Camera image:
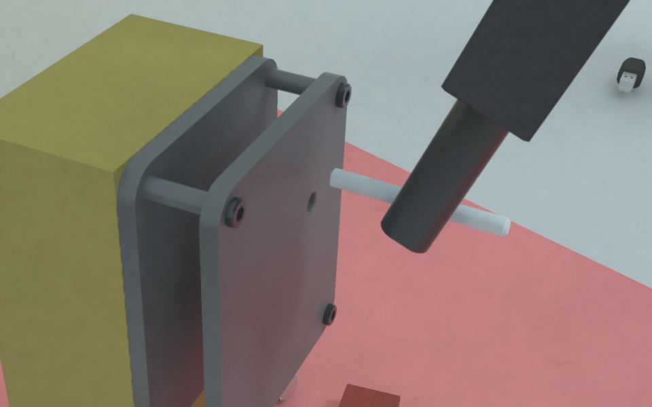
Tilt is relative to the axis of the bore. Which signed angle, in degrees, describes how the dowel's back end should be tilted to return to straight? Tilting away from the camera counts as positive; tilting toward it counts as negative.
+3°

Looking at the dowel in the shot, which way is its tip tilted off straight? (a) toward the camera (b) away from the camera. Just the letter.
b

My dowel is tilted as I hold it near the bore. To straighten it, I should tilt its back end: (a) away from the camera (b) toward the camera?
a

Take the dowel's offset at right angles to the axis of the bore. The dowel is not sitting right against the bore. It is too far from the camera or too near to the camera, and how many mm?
Too near to the camera, by 5.0 mm.

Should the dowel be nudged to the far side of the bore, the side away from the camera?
Yes

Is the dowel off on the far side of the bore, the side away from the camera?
No

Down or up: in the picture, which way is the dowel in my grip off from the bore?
up
